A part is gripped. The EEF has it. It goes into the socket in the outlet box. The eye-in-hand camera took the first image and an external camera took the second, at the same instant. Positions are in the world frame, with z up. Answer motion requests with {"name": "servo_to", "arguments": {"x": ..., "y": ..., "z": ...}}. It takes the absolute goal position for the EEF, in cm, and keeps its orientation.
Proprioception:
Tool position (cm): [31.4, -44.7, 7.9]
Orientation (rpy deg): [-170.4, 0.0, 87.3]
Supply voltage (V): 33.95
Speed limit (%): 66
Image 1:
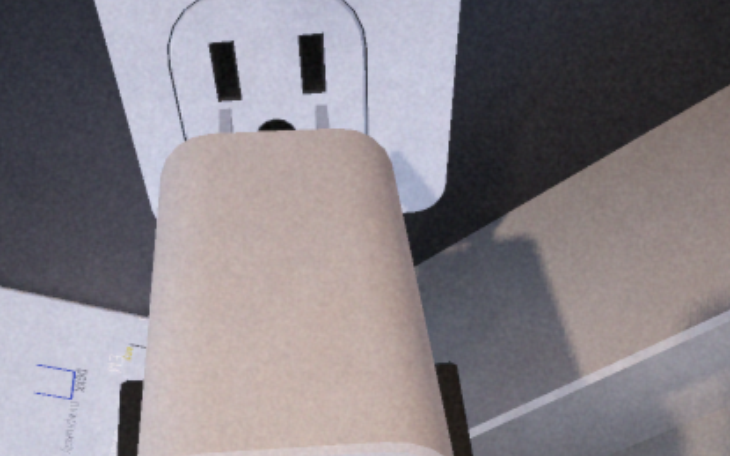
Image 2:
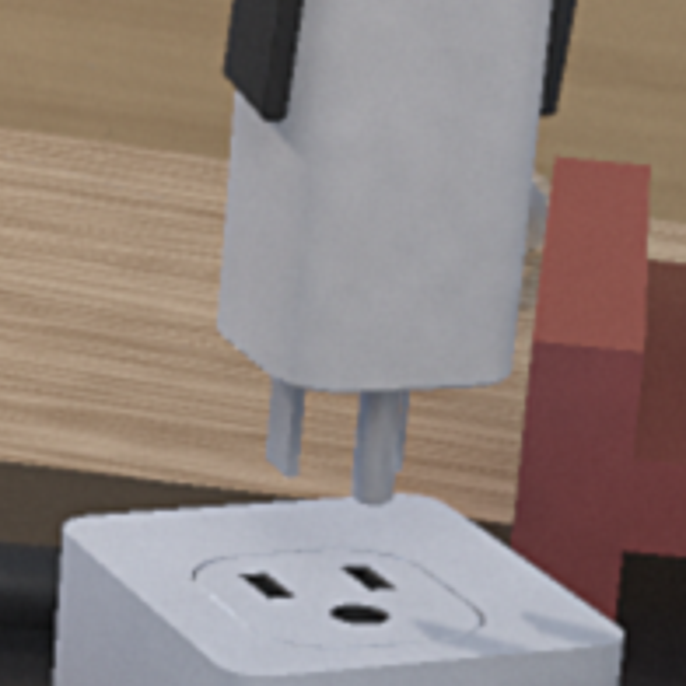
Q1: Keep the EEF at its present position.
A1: {"name": "servo_to", "arguments": {"x": 31.4, "y": -44.7, "z": 7.9}}
